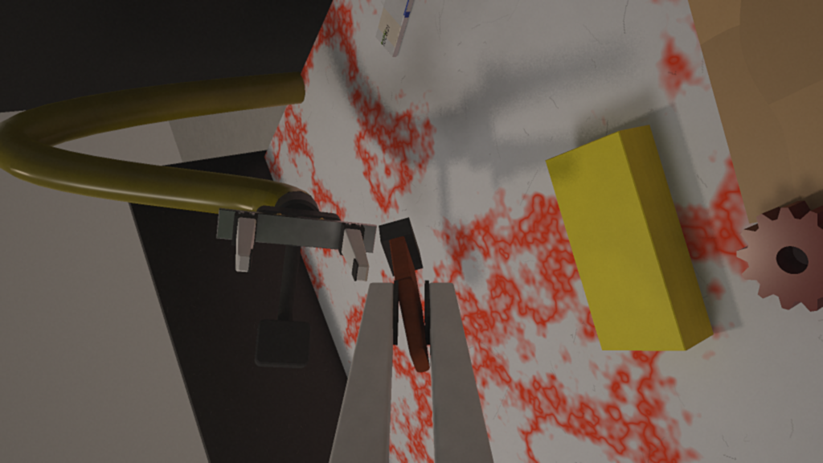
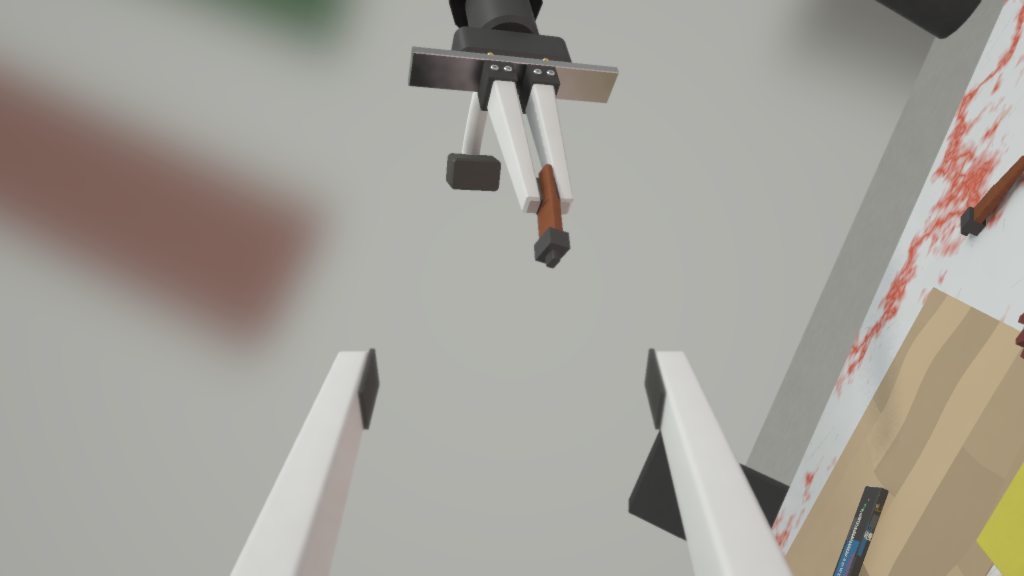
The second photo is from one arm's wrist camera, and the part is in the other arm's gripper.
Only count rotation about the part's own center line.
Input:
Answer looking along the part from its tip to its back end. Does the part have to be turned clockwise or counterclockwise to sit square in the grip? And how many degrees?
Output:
14.4 degrees counterclockwise
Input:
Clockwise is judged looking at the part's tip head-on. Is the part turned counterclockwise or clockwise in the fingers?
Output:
clockwise
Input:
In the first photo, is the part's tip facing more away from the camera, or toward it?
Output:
away
